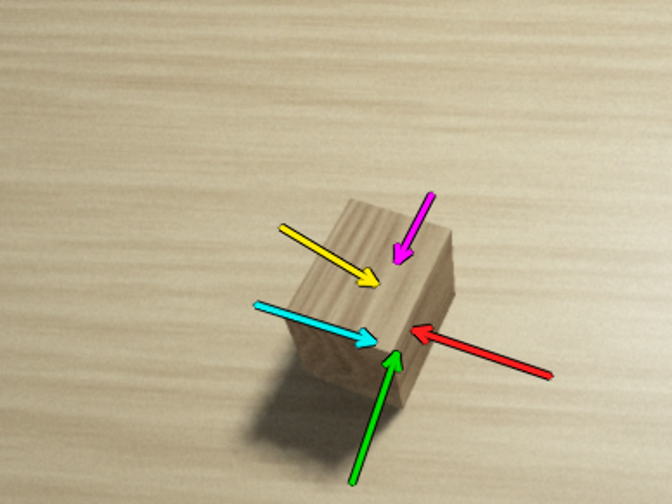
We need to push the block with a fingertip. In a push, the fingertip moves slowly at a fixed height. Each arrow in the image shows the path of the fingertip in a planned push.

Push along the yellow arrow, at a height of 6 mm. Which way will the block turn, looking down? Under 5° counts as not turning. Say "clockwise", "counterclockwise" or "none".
clockwise
